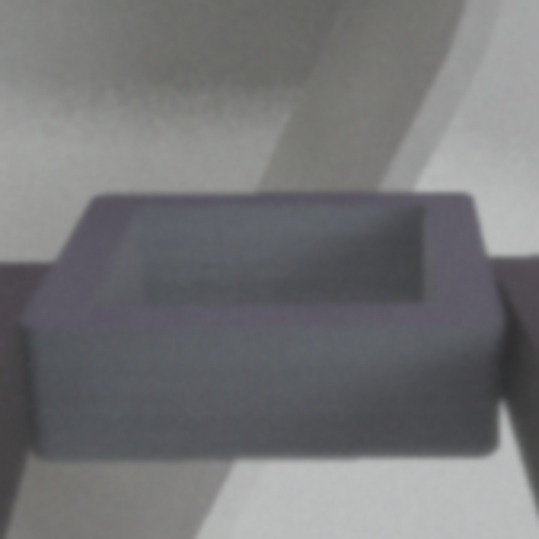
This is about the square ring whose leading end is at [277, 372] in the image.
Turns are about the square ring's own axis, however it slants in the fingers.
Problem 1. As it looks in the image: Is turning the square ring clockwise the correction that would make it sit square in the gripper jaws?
no

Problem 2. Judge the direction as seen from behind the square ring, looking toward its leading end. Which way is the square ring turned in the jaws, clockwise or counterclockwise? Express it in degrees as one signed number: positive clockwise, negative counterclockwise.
3

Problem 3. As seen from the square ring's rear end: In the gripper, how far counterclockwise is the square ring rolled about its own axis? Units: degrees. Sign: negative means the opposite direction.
-3
